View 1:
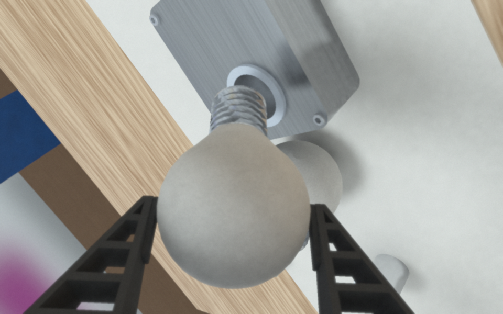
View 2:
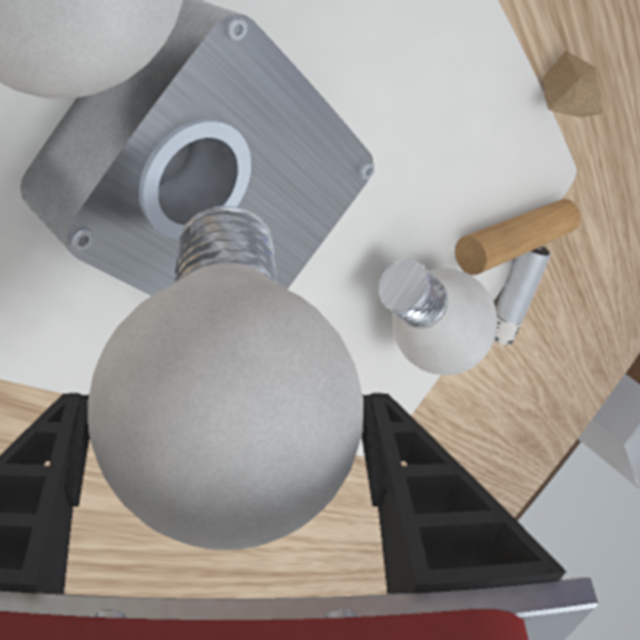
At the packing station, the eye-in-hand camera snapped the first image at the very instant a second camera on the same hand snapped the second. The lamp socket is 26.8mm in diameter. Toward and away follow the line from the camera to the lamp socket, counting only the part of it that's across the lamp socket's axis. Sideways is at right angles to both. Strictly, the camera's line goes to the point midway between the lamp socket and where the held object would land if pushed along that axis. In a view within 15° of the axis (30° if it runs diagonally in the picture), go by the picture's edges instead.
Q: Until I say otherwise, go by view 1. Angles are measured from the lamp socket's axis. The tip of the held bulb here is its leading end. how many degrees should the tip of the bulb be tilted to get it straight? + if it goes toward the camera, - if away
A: +22°
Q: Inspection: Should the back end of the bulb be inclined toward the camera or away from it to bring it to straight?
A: The back end should be inclined 22° away from the camera.
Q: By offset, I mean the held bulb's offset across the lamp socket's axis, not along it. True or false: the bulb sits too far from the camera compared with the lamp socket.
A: False
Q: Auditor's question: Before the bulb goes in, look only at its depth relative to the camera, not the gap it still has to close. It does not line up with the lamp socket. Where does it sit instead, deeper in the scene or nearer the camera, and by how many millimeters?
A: Nearer the camera, 10 mm
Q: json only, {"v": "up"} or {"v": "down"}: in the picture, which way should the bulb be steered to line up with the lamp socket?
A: {"v": "down"}
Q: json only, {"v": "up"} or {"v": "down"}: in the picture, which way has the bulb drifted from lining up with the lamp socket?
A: {"v": "up"}
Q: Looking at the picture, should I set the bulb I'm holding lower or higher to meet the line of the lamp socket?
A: lower
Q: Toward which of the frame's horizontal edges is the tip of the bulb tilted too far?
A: Toward the top edge
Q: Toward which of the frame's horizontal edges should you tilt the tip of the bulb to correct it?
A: Toward the bottom edge
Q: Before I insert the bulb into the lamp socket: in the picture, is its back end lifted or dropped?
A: Dropped
